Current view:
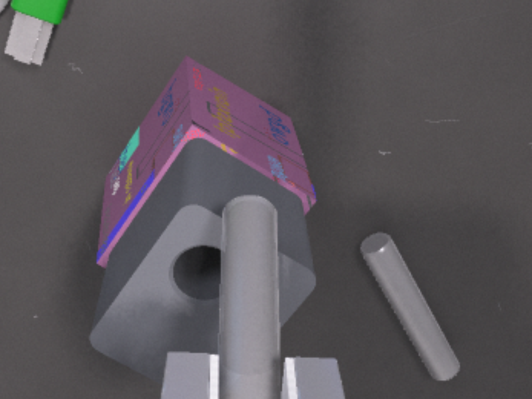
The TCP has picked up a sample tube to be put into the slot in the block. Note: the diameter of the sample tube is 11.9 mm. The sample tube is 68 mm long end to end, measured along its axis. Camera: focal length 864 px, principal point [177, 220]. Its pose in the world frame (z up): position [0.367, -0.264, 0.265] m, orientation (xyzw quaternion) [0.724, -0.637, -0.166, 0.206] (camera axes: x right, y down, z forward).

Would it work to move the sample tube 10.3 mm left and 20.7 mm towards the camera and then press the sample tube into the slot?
Not yet. That move goes the wrong way. Swing the sample tube's back end 21° towards the camera, pivoting on its tip. Move the sample tube 10.3 mm left and 20.7 mm away from the camera. Then push it straight in.

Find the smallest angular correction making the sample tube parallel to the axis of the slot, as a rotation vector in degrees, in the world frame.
[-2, 21, -2]

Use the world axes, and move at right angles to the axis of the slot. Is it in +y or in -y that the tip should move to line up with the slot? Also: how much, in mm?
+y, 6.9 mm

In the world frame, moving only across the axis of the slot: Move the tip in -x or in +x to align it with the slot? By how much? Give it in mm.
-x, 22.1 mm

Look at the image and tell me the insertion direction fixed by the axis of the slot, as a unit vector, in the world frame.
[-0.03, -0.08, -1.00]

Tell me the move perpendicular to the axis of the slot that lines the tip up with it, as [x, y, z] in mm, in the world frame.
[-22.1, 6.9, 0.2]

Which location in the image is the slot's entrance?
[204, 275]

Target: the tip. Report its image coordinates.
[249, 211]

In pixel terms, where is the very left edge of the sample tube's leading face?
[225, 210]

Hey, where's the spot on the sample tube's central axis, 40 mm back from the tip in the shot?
[249, 369]

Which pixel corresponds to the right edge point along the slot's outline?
[236, 275]

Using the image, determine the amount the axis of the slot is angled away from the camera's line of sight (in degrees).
32°

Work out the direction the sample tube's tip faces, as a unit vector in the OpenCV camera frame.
[0.06, -0.76, 0.65]

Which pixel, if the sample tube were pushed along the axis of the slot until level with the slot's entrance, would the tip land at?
[248, 197]

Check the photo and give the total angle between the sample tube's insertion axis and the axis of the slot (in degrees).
21°
